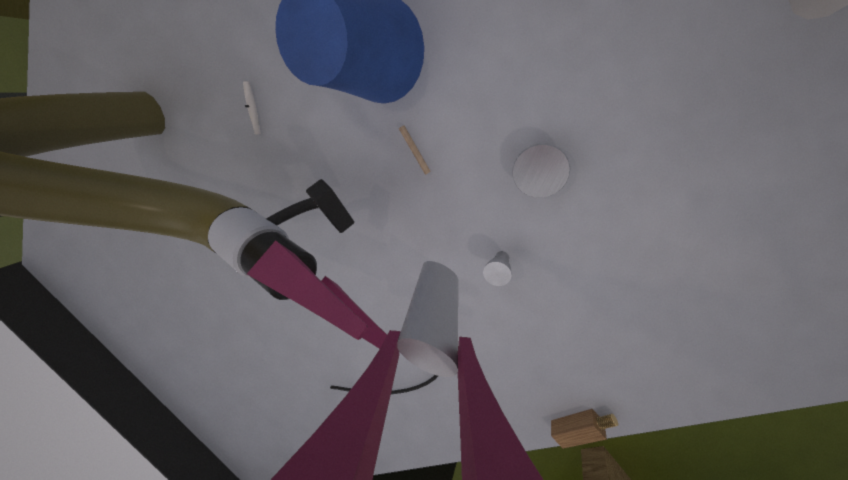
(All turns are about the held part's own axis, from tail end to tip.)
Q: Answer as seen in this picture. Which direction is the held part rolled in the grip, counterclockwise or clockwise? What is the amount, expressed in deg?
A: 24.8° clockwise
